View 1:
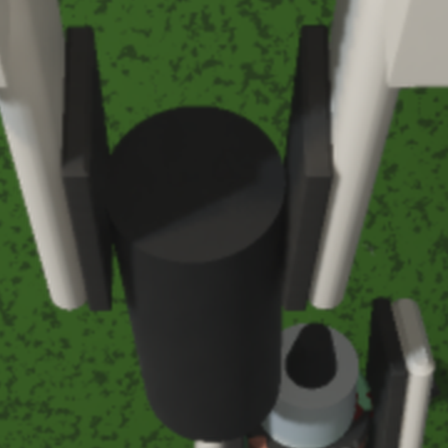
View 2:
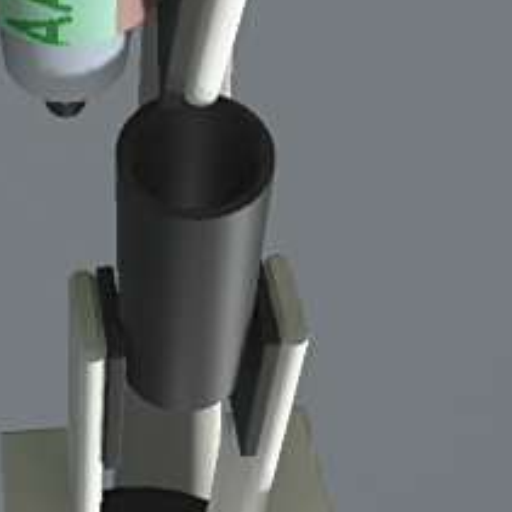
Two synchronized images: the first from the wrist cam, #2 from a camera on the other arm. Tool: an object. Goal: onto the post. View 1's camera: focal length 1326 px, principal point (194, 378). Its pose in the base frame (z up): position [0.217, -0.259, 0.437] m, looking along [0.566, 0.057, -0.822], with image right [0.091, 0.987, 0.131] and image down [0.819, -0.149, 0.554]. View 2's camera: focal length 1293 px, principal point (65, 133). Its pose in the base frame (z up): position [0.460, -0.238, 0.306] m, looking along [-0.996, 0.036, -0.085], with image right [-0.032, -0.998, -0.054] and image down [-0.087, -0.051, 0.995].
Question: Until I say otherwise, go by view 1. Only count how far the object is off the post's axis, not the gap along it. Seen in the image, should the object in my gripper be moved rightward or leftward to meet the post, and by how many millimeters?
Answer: Rightward, 13 mm
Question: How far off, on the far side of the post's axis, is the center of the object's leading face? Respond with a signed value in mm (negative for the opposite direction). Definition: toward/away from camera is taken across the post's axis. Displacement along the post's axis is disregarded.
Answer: -8
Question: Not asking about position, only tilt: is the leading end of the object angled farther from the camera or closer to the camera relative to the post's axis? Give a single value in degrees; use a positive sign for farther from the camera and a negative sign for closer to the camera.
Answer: 1.9
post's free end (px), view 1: (315, 336)
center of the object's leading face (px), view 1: (212, 379)
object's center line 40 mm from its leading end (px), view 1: (198, 225)
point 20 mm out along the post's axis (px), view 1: (327, 261)
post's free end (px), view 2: (65, 101)
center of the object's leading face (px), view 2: (195, 151)
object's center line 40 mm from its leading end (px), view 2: (183, 324)
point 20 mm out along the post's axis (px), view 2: (65, 197)
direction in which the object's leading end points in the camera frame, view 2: [-0.04, -0.60, -0.80]
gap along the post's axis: 2 mm
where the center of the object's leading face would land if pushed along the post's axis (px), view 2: (196, 143)
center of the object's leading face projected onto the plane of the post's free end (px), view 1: (212, 385)
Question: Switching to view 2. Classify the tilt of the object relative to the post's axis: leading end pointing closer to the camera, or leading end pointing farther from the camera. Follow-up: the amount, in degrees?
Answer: farther, 1.3°
